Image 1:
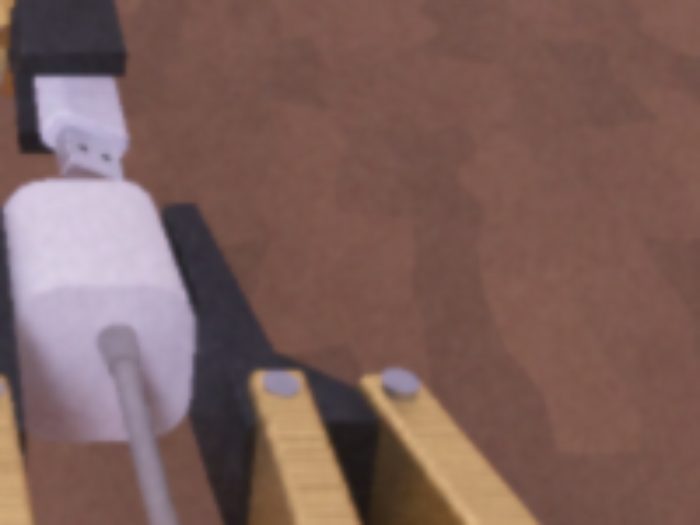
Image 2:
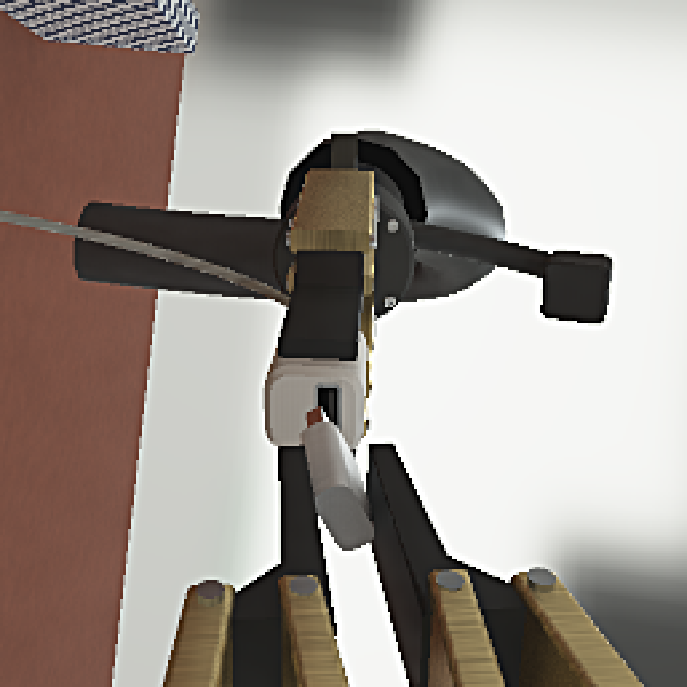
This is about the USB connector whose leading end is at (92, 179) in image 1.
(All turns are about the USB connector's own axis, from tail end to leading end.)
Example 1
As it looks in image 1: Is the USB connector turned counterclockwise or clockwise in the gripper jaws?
Clockwise
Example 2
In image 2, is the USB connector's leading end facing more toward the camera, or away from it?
Away
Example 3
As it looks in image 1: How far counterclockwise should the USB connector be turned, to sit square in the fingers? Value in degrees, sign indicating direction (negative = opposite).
28
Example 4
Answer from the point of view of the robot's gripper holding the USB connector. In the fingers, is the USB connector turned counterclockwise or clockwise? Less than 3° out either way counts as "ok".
Counterclockwise
